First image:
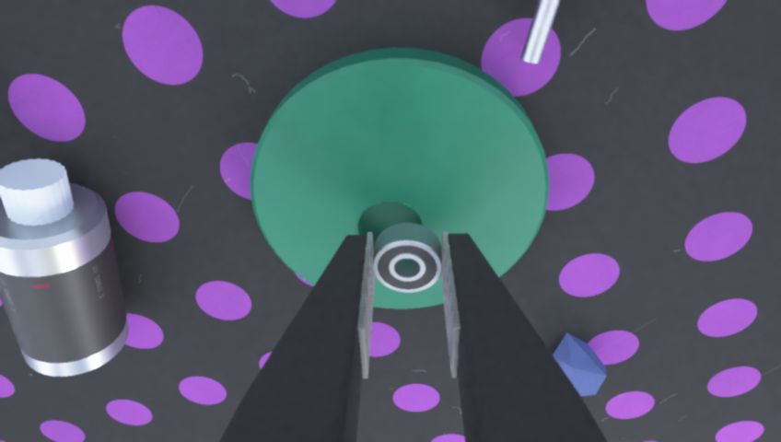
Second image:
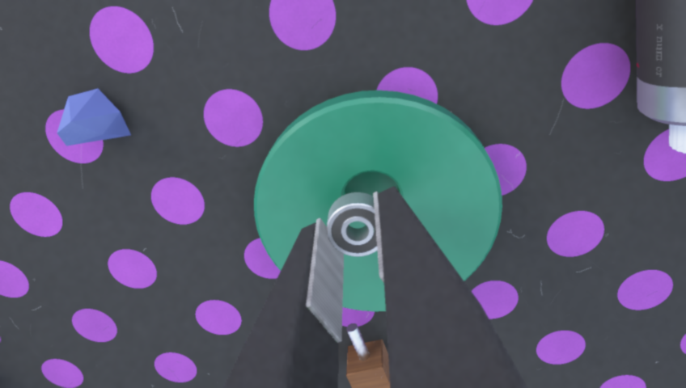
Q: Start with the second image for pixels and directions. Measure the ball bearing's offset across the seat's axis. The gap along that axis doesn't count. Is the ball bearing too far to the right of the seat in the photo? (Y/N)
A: N

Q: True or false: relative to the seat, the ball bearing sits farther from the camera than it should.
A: True
